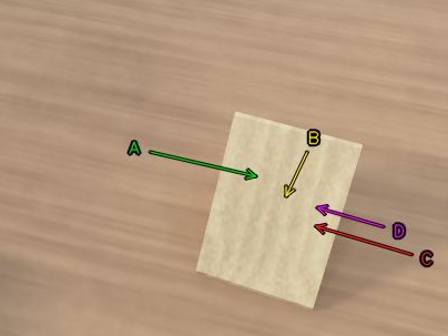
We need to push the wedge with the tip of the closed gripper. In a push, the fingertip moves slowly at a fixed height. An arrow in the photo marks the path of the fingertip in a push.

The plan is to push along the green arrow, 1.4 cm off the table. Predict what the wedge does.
It slides, and turns clockwise by about 20° (seen from above).
